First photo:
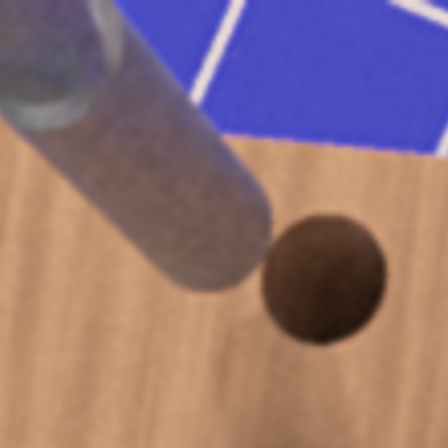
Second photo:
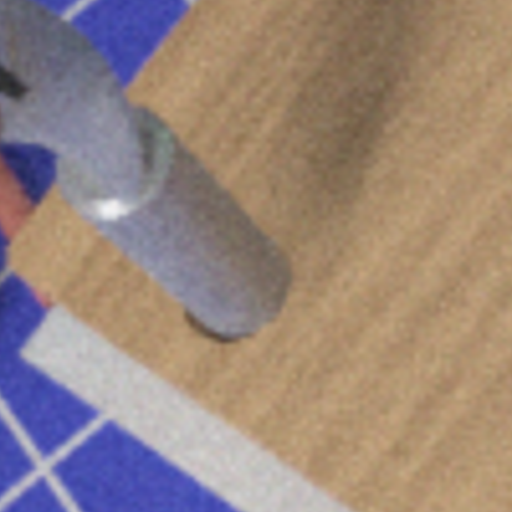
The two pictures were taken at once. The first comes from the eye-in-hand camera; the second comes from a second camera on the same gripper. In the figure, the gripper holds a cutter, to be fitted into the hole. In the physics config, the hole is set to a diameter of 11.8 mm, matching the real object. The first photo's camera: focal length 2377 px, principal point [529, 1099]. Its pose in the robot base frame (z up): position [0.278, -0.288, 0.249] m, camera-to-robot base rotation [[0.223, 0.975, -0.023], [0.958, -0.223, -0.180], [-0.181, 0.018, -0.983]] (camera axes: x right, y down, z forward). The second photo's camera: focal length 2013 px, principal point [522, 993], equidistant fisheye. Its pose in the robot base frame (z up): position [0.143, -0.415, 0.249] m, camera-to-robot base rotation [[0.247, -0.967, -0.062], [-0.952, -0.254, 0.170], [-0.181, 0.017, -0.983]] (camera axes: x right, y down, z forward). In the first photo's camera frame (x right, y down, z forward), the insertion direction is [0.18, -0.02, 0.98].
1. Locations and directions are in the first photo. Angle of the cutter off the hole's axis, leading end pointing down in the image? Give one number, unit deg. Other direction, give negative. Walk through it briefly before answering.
Leading end at [214, 231]
30 mm back along its center line: [86, 91]
If it were straight, that would be at [86, 91]
The difference has a component of 0.5 px down in the image
At about 13.83 px/mm, that's 0.5 / 13.83 = 0.0 mm
Its tail end leans asin(0.0 / 30) = 0° that way
Answer: 0

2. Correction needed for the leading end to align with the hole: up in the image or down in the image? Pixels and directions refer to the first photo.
Down

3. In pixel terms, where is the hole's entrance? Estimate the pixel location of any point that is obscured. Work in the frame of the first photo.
[323, 279]

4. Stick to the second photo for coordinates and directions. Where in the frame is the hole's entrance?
[230, 292]

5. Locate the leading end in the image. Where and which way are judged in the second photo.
[244, 288]

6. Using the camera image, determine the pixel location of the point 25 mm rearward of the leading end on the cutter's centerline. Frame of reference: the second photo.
[162, 208]

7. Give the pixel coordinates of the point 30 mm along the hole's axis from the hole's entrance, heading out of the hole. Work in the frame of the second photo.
[134, 201]

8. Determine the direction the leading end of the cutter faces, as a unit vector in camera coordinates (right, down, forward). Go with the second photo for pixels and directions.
[0.18, -0.02, 0.98]

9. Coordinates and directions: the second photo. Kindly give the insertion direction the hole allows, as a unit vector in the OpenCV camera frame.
[0.18, -0.02, 0.98]

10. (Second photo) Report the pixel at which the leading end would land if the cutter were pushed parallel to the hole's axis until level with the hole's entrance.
[275, 320]

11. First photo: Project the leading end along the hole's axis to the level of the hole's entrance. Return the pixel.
[253, 274]

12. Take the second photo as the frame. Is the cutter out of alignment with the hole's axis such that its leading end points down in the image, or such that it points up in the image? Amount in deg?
0°
